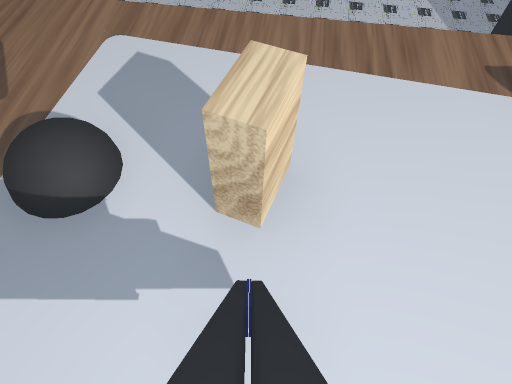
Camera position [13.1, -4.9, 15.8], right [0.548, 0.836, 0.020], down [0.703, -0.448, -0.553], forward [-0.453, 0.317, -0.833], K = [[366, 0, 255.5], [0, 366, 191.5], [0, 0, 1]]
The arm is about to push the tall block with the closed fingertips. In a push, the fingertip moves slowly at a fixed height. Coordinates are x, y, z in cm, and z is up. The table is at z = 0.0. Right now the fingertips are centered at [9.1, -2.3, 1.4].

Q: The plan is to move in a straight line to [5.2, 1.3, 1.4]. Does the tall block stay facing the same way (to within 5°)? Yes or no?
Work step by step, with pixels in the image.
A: The push goes from [248, 292] to [267, 185].
In the image, it goes mostly up.
The center of mass is at [256, 143]. Projected to the push's height, it's at [255, 171].
The push's line passes right of the center of mass.
Pushing up, right of the center of mass, turns it counterclockwise.
Answer: No
